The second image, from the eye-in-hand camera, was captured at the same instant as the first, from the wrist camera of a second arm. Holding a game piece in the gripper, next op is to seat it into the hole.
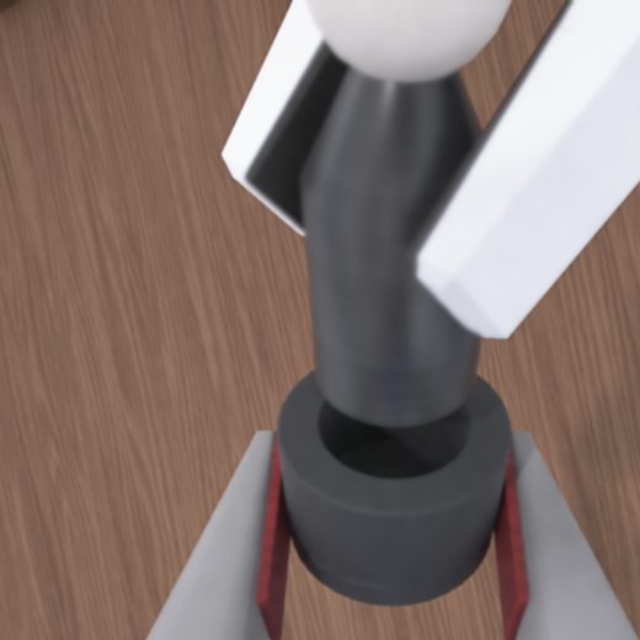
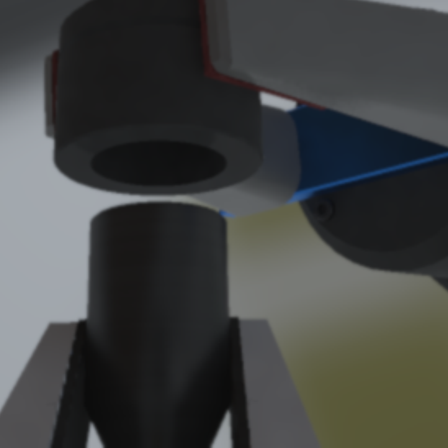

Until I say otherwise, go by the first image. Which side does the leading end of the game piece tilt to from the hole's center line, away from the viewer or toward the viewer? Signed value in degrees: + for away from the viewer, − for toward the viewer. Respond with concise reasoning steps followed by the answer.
Leading end at (395, 372)
30 mm back along its center line: (402, 152)
If it were straight, that would be at (402, 152)
The difference has a component of 0.0 px toward the viewer
At about 4.41 px/mm, that's 0.0 / 4.41 = 0.0 mm
Its back end leans asin(0.0 / 30) = 0° that way
So: 0

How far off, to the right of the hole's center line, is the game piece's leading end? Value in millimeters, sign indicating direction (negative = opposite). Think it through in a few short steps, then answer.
Leading end at (395, 372), hole at (394, 420)
Gap along the axis ≈ 9.2 mm
Pushed straight in, it lands at (394, 420)
Its miss has a component of 0.0 px to the right
Scale that way ≈ 7.0 px/mm
Offset = 0.0 / 7.0 = 0.0 mm
So: 0.0

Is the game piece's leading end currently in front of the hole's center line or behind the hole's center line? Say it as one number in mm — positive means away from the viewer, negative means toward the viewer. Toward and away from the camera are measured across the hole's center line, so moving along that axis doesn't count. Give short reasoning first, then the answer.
The first image: leading end at (395, 372), hole at (394, 420)
The second image: leading end at (158, 220), hole at (158, 164)
Let g be the gap along the axis, d the offset away from the first image's camera, and s the offset to the right in the first image
s ≈ 0.0 mm
In the first image it looks 6.5 mm out along the axis: 0.71 g + 0.71 d = 6.5
In the second image it looks 8.7 mm out along the axis: 0.94 g - 0.24 d - 0.23 s = 8.7
Solving: g = 9.2 mm, d = -0.1 mm
So: -0.1

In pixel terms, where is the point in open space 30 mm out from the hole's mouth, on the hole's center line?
(399, 232)

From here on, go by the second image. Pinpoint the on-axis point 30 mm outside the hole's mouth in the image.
(158, 358)

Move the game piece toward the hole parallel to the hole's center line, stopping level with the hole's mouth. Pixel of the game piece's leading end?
(158, 164)
